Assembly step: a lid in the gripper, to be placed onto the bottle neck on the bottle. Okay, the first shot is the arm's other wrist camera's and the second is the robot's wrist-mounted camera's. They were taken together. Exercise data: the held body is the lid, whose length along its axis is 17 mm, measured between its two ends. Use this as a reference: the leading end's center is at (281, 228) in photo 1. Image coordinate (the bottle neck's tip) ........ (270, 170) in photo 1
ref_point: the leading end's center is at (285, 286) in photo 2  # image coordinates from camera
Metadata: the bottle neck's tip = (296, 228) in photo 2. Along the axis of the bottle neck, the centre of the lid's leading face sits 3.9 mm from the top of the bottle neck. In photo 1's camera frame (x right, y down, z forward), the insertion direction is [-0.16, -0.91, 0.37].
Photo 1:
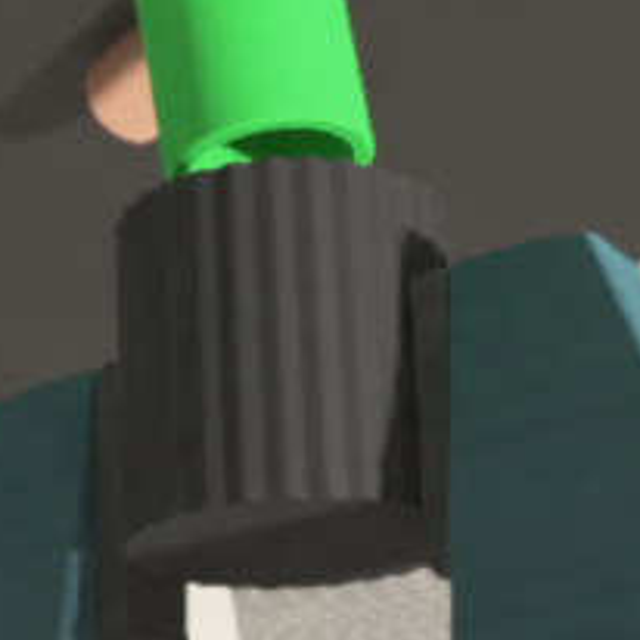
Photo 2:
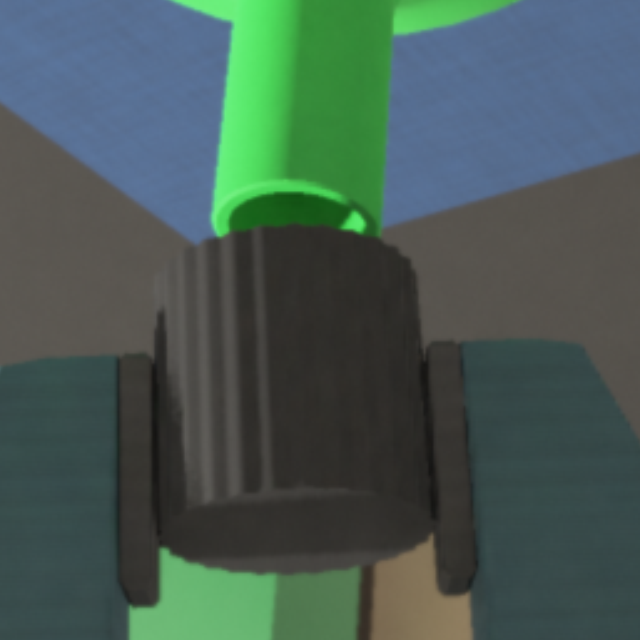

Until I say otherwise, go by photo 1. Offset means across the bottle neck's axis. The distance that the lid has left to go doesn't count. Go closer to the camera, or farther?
Farther.

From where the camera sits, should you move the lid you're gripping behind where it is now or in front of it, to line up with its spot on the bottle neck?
Behind

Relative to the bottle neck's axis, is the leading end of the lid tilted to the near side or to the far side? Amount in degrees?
1° to the near side

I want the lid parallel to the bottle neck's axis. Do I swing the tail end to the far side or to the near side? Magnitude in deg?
1° to the near side

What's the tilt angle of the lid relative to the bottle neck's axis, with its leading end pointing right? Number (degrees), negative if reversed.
+7

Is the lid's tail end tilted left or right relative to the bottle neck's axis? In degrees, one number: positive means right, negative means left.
-7
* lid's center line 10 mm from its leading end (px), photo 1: (289, 413)
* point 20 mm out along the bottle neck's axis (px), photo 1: (337, 531)
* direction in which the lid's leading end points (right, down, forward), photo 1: [-0.04, -0.94, 0.35]
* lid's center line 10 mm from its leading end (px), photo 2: (292, 429)
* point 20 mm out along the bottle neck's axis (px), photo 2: (273, 513)
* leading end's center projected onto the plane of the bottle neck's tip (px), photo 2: (289, 235)
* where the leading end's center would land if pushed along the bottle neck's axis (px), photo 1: (268, 161)
